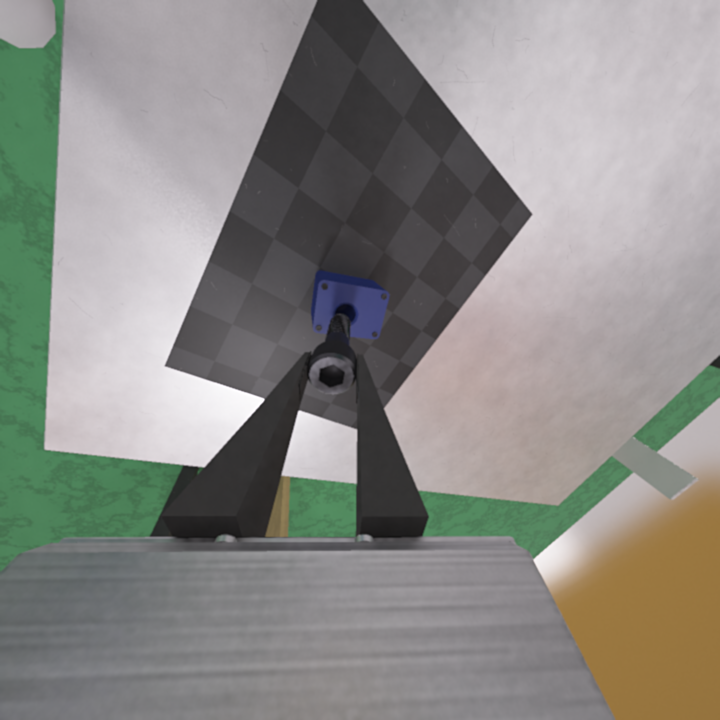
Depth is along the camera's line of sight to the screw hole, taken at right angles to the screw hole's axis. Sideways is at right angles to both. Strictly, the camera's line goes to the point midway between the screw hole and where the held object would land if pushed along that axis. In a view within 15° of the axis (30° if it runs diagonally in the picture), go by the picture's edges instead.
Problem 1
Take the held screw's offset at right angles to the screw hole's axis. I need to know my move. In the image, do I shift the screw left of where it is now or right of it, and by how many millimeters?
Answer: Right of it, 7.9 mm

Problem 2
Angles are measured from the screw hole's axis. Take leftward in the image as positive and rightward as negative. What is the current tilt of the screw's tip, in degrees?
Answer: -11°

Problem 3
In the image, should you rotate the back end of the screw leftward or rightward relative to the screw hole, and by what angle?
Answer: Rightward, 11°

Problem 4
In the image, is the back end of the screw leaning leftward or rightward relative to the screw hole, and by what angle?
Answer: Leftward, 11°
